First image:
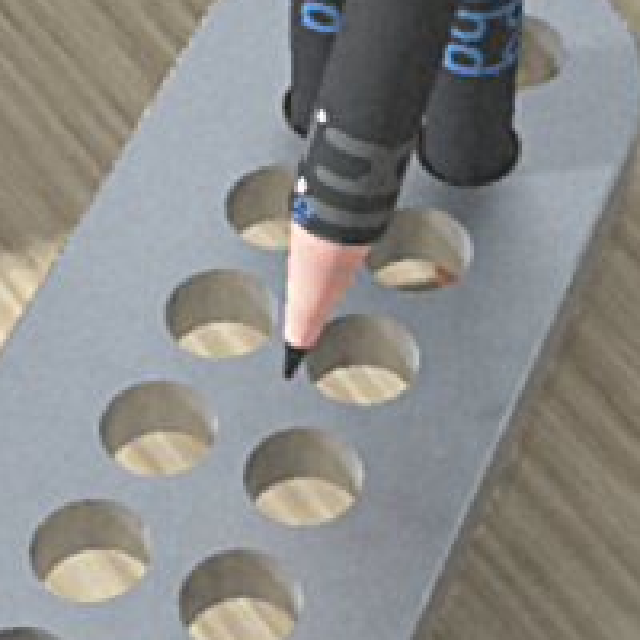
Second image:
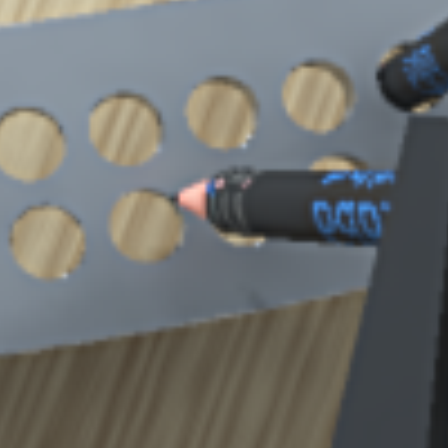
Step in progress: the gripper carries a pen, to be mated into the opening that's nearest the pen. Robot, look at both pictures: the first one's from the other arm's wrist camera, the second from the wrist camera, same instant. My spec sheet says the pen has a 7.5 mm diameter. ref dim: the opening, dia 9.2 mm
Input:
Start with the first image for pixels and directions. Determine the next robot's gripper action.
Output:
Tilt the pen's rear end 15° to the left and 15° nearer to the camera, pivoting on its leading end. Move the pen 1 mm to the right and 4 mm nearer to the camera. Then guide it straight in.
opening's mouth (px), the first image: [303, 475]
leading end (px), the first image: [287, 376]
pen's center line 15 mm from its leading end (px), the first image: [336, 218]
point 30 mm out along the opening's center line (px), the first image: [297, 224]
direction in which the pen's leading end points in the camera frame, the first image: [-0.28, 0.76, 0.59]
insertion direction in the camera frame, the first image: [-0.04, 0.59, 0.80]
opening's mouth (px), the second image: [147, 226]
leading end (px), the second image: [174, 198]
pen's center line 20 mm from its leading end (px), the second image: [253, 203]
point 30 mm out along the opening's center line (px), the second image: [165, 216]
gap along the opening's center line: 7 mm
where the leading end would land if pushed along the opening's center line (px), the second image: [169, 201]
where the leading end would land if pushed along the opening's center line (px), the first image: [289, 432]
